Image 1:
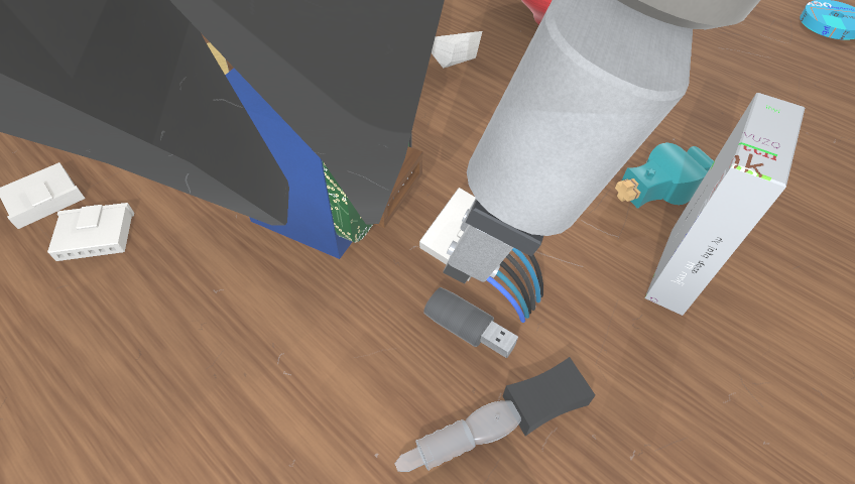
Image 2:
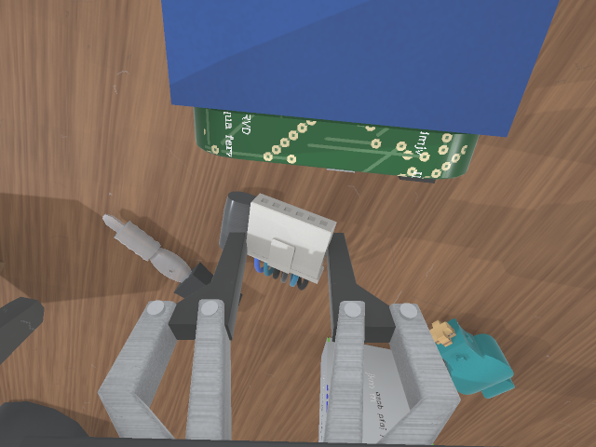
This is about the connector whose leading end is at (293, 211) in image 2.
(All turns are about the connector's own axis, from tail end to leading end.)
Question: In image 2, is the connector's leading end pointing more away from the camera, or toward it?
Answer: Toward

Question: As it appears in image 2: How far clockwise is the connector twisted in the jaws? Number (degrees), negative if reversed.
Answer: +20

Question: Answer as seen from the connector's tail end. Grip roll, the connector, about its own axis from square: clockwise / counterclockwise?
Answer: Counterclockwise
